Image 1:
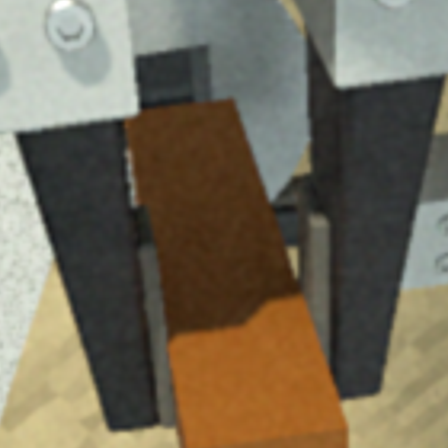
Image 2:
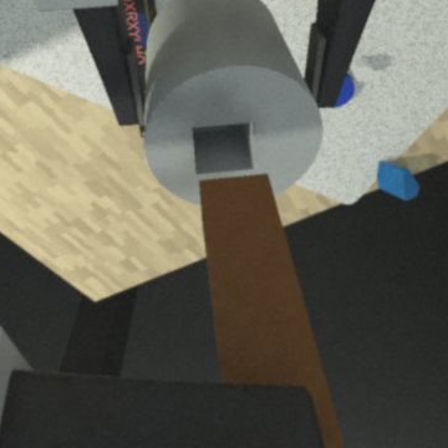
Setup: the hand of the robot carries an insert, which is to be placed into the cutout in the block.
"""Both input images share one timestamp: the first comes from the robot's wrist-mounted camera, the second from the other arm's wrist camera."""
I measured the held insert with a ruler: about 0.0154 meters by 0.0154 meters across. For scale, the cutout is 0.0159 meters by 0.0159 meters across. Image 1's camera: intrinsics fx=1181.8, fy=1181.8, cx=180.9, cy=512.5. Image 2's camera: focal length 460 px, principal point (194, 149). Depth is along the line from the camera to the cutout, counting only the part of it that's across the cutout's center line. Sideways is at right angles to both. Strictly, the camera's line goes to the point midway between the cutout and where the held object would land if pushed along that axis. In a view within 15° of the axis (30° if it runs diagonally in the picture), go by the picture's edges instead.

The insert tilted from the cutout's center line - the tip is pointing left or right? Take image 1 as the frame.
right
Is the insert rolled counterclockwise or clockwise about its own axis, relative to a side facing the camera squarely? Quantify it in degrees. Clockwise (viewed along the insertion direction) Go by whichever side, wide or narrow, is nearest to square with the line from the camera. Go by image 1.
clockwise, 8°
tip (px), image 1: (183, 156)
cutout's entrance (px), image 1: (162, 103)
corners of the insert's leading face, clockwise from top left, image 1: (123, 112), (233, 97), (239, 197), (136, 212)
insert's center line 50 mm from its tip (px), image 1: (236, 364)
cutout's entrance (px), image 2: (224, 149)
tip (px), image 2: (233, 199)
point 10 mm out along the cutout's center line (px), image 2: (228, 174)
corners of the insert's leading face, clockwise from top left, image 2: (198, 180), (267, 173), (264, 216), (202, 223)
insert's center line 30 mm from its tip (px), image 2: (257, 322)
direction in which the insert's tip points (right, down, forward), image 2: [-0.08, -0.68, 0.73]
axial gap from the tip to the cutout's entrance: 18.5 mm
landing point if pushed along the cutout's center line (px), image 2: (224, 149)
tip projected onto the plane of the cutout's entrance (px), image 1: (161, 103)
